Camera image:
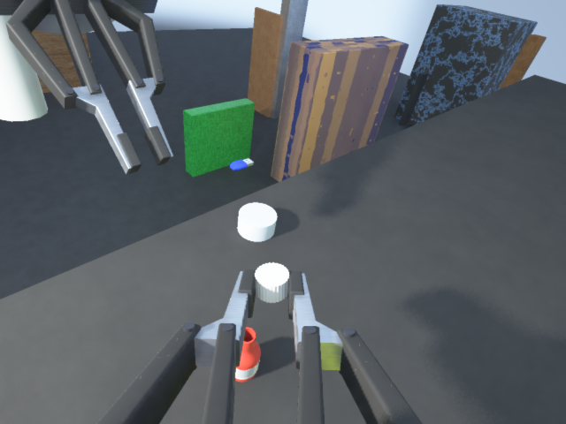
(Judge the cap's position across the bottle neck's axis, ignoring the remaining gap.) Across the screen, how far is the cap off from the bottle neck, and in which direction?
10.0 mm to the right

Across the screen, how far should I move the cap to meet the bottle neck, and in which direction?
10.0 mm to the left

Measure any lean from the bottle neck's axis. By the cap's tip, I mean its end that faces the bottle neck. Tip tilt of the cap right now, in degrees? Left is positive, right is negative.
-8°

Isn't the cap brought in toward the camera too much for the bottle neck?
Yes

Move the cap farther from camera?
Yes

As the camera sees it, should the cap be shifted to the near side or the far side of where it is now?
the far side

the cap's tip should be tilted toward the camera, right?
no

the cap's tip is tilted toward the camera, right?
yes
